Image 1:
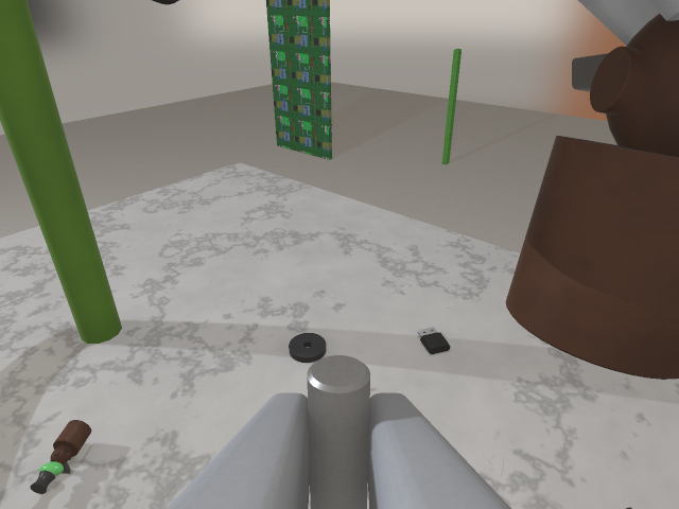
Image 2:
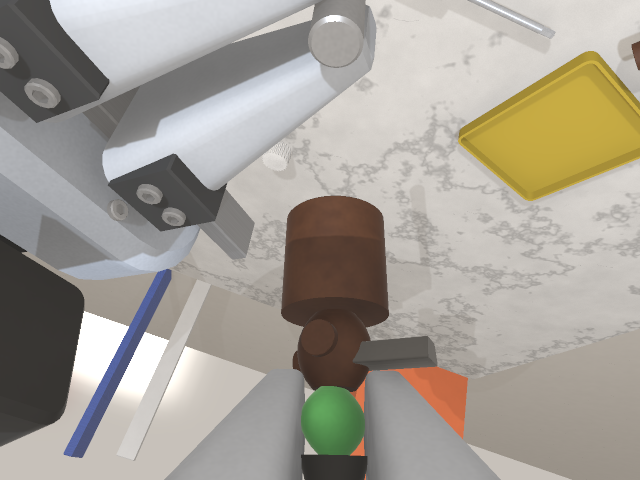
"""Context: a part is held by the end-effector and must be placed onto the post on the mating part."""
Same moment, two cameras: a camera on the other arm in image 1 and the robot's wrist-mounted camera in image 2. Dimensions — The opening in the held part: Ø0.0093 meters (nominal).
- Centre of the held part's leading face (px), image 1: (593, 329)
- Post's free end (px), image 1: (338, 370)
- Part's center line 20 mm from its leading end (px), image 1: (663, 146)
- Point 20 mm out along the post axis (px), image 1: (338, 233)
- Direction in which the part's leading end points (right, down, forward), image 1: [-0.16, 0.94, 0.32]
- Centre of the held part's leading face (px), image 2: (335, 221)
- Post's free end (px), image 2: (335, 44)
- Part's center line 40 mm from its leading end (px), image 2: (334, 445)
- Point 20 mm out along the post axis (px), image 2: (325, 127)
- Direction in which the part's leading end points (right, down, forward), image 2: [0.02, -0.88, 0.47]
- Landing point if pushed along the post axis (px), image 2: (338, 176)
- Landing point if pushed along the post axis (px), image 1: (575, 420)
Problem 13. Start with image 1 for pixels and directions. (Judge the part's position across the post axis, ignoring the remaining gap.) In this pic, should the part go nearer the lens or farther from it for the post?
Farther
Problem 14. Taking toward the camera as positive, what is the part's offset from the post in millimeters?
3 mm
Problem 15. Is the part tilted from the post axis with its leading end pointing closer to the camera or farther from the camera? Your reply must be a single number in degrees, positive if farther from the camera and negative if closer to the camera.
-3
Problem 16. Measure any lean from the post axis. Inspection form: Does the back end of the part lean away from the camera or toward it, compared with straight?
The back end leans 3° away from the camera.
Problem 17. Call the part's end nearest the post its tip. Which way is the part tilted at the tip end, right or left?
Left
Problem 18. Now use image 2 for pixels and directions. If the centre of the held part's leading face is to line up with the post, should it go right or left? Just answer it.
Left
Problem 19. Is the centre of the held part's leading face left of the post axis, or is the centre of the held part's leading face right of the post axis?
Right
